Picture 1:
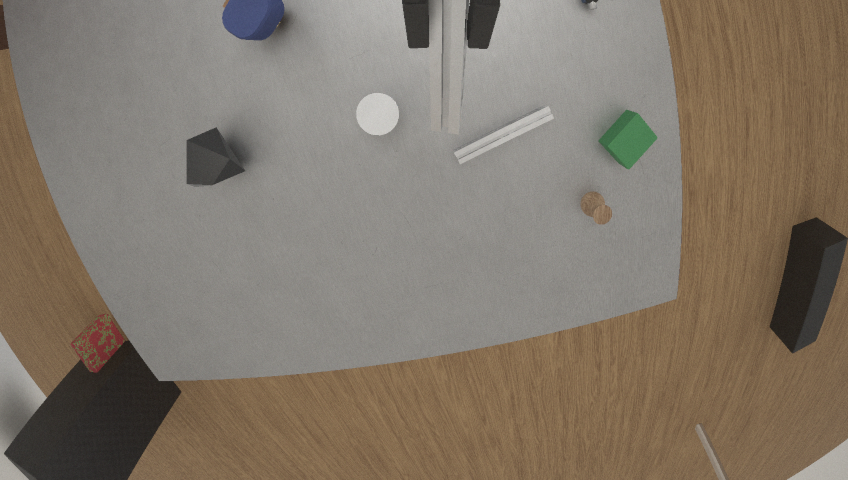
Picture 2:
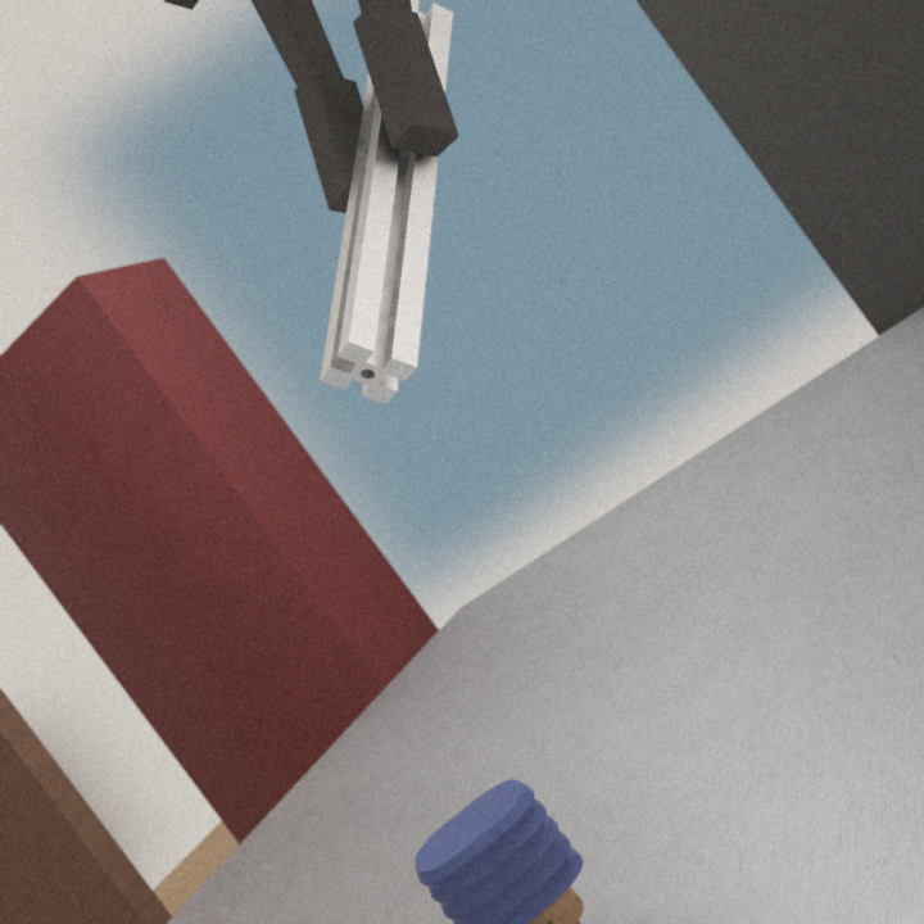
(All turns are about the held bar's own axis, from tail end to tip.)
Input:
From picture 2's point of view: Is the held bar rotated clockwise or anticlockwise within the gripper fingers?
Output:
anticlockwise
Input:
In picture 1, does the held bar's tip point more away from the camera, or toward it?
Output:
away
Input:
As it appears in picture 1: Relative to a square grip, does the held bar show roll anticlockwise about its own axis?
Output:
no
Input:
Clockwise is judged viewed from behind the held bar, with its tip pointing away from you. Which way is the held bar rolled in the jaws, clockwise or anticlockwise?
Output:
clockwise
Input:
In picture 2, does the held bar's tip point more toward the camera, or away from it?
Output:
toward
